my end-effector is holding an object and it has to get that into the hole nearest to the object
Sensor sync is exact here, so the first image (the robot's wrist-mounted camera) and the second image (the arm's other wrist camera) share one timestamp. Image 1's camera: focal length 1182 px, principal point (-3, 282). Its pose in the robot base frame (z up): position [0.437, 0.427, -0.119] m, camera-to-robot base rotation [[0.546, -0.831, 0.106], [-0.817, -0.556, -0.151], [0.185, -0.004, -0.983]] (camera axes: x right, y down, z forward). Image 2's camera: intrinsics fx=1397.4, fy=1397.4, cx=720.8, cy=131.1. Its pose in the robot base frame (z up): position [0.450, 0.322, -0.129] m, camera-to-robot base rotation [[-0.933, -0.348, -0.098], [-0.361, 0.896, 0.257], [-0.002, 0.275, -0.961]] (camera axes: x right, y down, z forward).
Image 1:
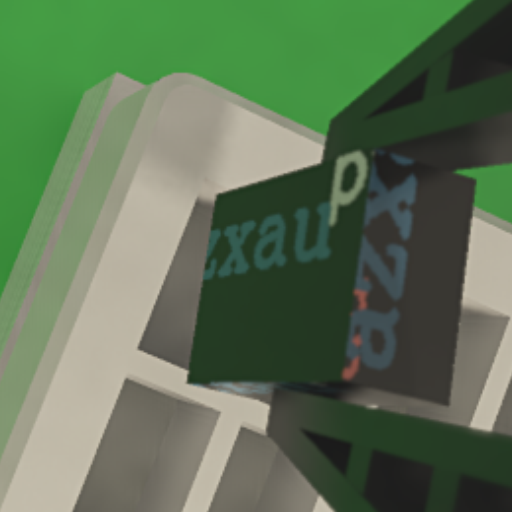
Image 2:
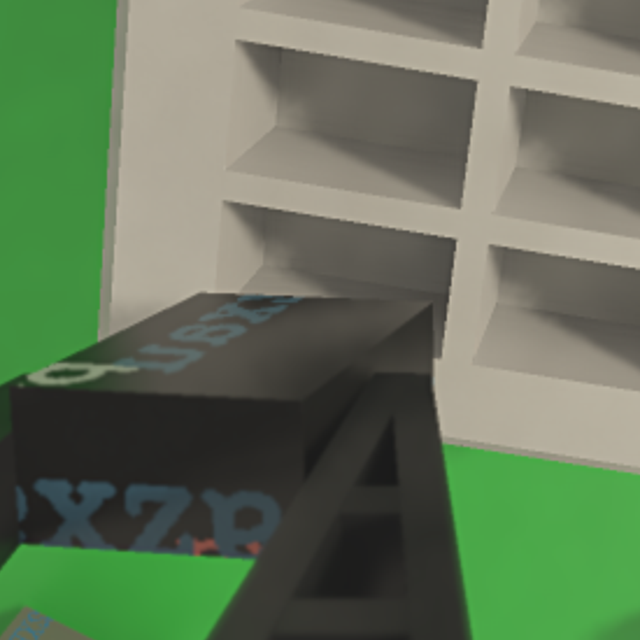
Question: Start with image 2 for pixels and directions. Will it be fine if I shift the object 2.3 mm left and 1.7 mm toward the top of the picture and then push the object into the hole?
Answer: No. Tilt the object's back end 7° right and 9° toward the bottom of the picture, pivoting on its leading end. Turn it 10° clockwise, as seen from its back end. Then make that move, and guide it straight in.
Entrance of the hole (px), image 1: (217, 283)
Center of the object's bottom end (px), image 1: (246, 299)
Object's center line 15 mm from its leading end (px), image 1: (329, 288)
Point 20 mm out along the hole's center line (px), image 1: (287, 282)
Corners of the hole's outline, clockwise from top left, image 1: (204, 177), (296, 219), (230, 388), (136, 349)
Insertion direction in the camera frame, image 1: [-0.18, 0.00, 0.98]
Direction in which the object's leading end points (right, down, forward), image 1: [-0.35, 0.09, 0.93]
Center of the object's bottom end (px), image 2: (317, 361)
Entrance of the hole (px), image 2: (333, 281)
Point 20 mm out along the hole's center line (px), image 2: (268, 372)
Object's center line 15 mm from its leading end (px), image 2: (237, 417)
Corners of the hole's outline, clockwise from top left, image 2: (222, 200), (457, 238), (441, 359), (212, 322)
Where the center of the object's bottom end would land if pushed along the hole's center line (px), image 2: (358, 297)
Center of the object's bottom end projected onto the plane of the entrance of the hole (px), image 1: (200, 298)
